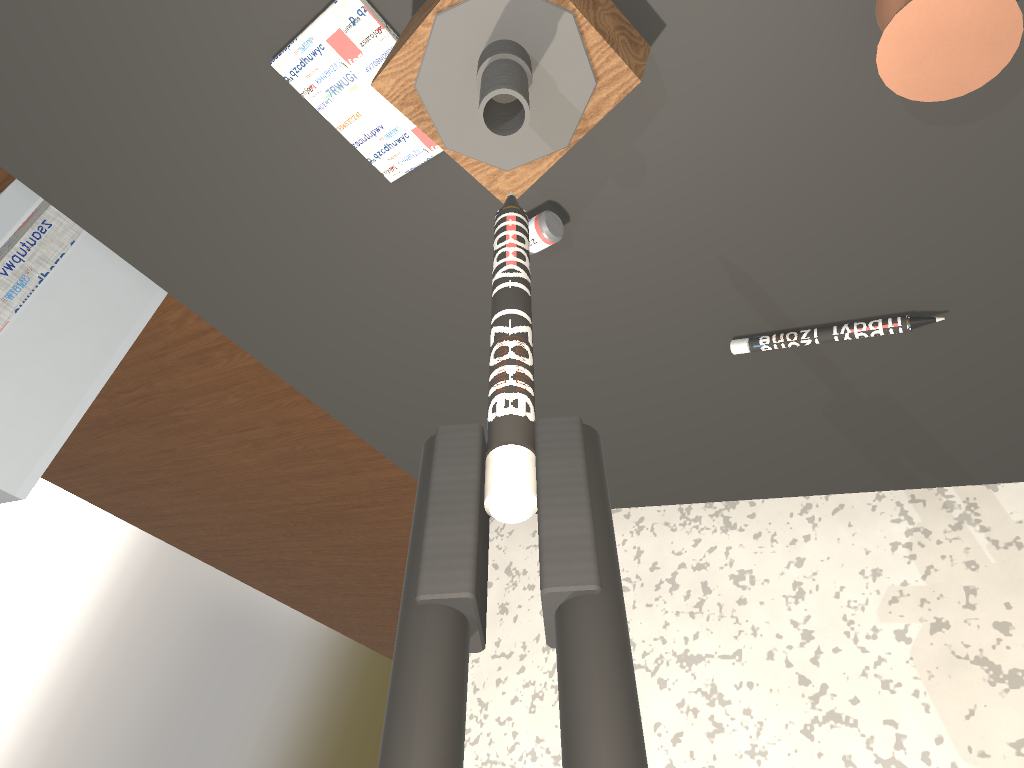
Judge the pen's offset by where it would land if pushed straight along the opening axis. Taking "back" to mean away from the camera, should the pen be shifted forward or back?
back
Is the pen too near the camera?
Yes
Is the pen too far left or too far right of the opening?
right
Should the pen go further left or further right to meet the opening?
left
